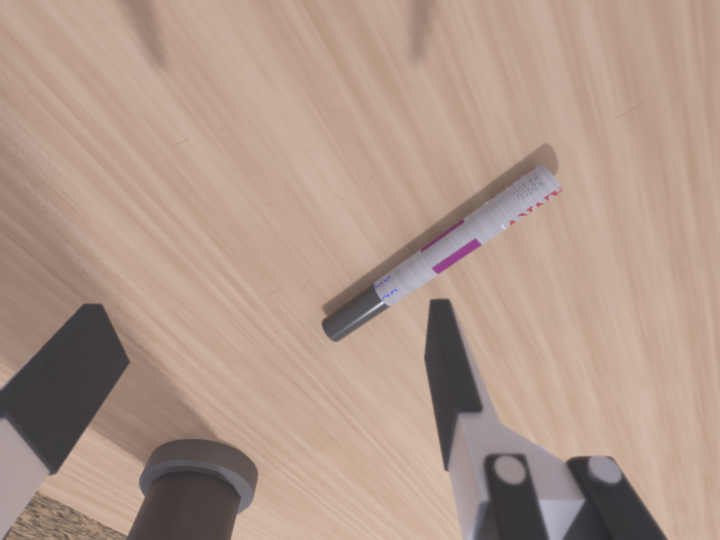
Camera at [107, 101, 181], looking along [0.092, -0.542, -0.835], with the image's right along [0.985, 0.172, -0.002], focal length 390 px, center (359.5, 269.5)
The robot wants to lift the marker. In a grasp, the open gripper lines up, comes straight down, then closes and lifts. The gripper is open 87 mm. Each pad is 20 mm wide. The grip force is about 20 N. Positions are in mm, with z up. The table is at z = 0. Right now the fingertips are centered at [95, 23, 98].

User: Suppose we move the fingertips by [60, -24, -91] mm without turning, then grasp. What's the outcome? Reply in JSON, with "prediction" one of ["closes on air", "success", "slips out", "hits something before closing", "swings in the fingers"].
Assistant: {"prediction": "success"}

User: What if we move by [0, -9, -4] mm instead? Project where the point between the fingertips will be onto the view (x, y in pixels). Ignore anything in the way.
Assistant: [272, 344]

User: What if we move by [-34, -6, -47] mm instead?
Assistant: [204, 249]

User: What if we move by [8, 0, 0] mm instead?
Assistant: [298, 336]

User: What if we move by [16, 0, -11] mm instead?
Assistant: [329, 314]

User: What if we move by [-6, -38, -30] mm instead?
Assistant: [266, 349]

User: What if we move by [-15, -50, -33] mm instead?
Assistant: [244, 361]

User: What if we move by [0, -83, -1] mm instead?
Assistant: [261, 483]
